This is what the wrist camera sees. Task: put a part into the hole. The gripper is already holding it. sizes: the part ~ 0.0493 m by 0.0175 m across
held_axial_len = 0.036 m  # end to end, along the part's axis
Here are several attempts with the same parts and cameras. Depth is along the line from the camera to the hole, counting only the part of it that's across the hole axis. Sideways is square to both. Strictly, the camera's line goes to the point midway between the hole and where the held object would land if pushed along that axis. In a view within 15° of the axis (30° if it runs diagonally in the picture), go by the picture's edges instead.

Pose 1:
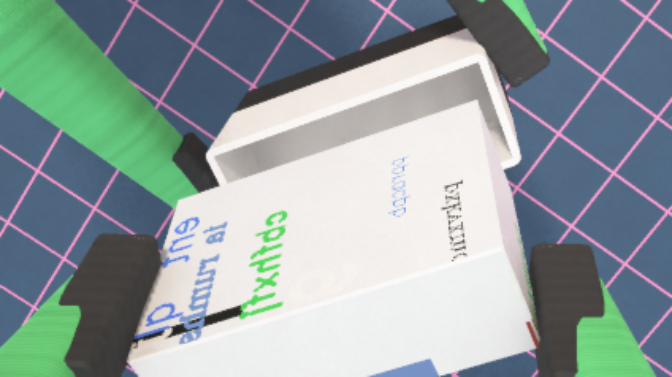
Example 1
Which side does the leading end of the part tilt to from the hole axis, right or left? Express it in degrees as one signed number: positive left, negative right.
6
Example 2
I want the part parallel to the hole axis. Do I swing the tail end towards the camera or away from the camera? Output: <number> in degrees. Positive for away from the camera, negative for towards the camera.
-10
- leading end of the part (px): [346, 193]
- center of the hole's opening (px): [363, 157]
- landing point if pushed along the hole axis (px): [358, 145]

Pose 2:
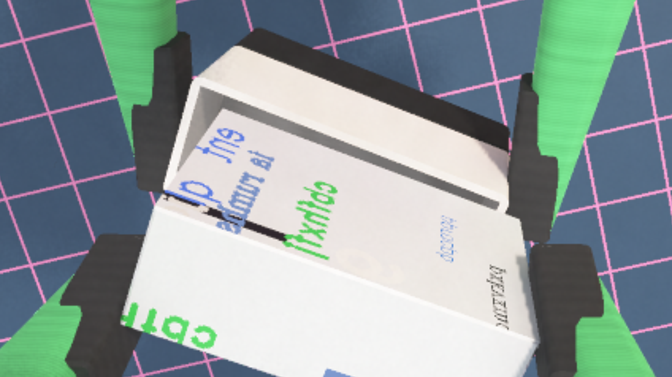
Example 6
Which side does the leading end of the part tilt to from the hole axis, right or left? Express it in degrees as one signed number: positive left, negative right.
4
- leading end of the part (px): [356, 211]
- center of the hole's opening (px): [333, 195]
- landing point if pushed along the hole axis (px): [360, 202]

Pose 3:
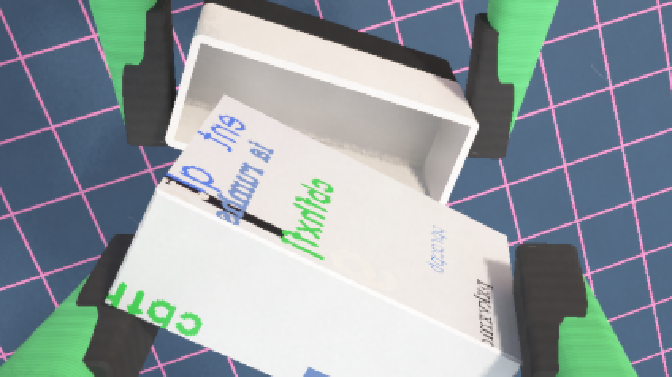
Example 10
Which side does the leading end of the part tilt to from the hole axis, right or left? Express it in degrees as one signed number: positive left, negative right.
-9
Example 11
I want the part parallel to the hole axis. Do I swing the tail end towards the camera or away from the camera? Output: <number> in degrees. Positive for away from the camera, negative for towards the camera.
4
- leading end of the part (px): [346, 211]
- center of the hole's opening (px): [325, 133]
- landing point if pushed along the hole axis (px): [338, 145]
